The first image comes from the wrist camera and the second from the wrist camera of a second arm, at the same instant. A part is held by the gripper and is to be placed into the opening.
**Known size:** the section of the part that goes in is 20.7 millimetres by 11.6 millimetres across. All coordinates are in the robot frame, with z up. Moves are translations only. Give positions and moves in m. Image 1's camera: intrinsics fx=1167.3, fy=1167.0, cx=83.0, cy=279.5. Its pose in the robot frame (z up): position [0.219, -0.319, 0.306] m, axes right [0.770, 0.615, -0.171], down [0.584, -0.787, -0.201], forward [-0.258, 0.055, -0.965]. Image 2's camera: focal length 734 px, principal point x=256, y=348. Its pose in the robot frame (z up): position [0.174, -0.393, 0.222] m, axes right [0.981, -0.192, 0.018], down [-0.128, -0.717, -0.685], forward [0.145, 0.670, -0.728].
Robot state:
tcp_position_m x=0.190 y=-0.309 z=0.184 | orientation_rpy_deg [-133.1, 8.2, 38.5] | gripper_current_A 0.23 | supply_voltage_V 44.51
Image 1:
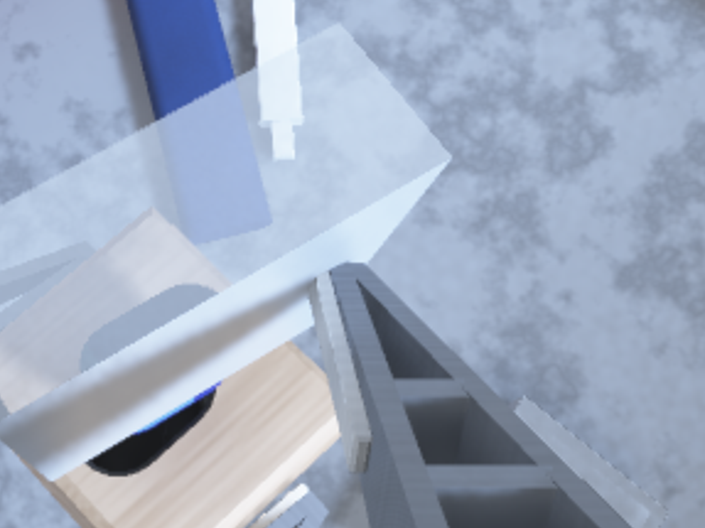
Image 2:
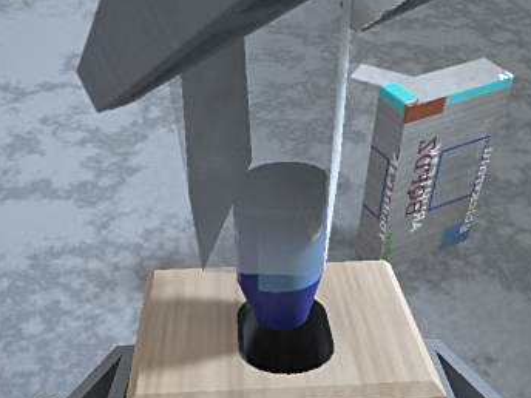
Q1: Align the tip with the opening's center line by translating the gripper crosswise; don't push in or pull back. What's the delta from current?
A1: x=0.000 y=-0.002 z=0.000
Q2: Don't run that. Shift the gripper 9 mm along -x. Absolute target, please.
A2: x=0.181 y=-0.309 z=0.184
